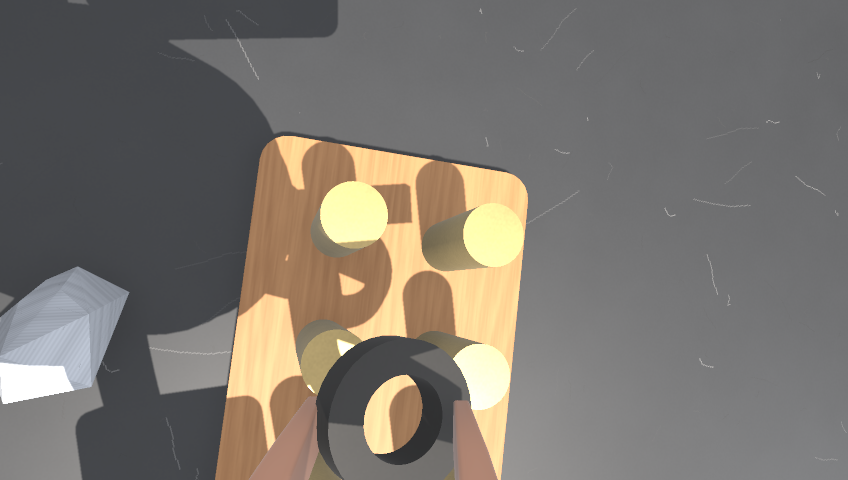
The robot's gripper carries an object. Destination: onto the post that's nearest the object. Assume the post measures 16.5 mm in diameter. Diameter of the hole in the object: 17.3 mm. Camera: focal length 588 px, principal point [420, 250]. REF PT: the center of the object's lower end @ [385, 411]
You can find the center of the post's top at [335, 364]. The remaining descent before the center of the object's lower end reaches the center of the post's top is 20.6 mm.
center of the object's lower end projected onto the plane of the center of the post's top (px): [370, 393]
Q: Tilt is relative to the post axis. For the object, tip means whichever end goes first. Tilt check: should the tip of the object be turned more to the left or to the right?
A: right
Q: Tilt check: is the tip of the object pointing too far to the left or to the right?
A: left
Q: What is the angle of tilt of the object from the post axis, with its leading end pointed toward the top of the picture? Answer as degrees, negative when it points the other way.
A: +1
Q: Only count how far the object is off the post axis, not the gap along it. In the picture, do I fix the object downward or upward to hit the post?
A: Fix it upward in the picture.
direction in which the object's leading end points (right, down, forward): [-0.48, 0.04, 0.87]
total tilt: 15 degrees
